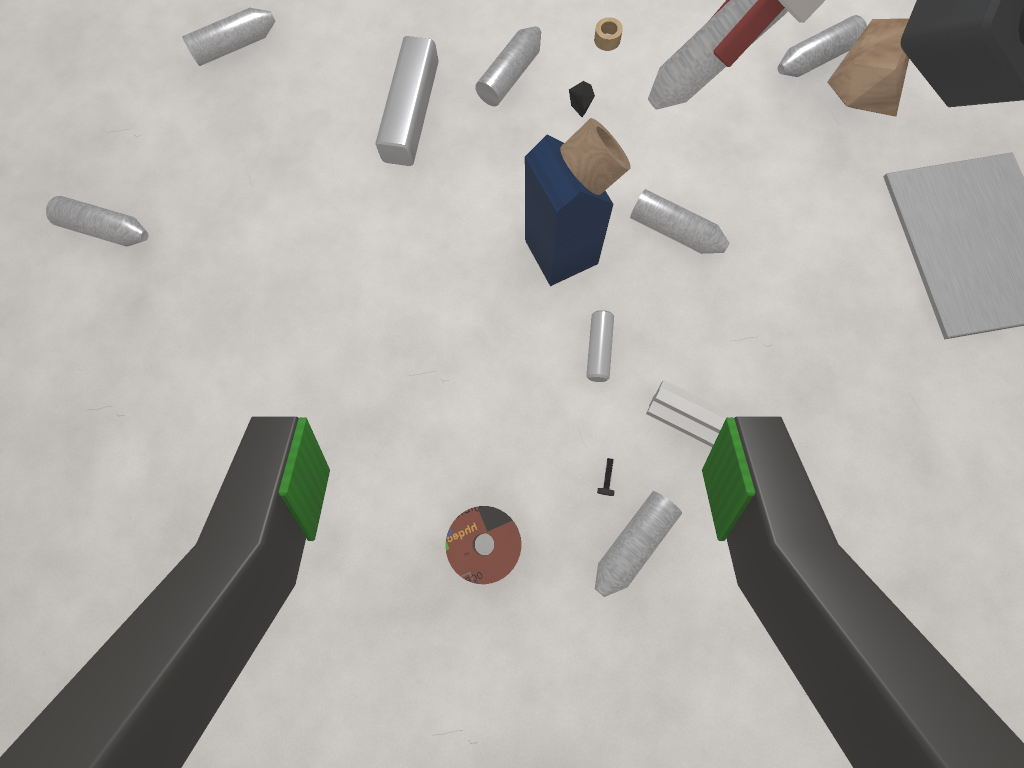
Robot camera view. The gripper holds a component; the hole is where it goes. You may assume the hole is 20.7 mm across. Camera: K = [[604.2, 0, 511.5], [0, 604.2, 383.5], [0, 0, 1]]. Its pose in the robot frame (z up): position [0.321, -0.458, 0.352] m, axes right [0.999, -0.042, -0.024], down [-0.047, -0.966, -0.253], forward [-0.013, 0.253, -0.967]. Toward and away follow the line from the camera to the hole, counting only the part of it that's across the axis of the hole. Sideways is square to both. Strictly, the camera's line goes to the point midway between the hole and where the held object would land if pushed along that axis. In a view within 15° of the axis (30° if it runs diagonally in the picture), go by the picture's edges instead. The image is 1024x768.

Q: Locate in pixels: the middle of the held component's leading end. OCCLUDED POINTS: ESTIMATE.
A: [652, 104]
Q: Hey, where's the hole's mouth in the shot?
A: [610, 143]
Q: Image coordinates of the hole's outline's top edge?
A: [596, 126]
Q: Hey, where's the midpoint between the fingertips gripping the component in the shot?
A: [713, 49]
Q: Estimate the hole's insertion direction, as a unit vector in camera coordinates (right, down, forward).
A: [-0.69, 0.50, 0.53]
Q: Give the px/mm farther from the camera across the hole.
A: 0.5
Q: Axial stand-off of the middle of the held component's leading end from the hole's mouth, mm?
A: 25.5 mm
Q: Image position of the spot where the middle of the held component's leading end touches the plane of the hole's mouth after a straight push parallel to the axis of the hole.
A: [609, 143]
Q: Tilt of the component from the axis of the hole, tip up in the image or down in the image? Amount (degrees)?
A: 0°
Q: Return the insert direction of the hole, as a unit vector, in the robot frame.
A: [-0.72, -0.31, -0.62]
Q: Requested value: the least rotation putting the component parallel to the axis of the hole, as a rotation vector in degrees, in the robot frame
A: [0, 0, 0]
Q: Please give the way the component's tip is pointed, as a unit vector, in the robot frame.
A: [-0.72, -0.32, -0.62]
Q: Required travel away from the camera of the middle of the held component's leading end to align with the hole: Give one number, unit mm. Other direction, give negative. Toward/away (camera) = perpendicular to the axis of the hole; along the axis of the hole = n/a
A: 0.2
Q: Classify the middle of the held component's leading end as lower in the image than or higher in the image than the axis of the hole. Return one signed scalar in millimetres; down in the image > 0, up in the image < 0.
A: -0.5
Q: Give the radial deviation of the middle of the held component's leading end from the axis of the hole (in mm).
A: 0.6 mm
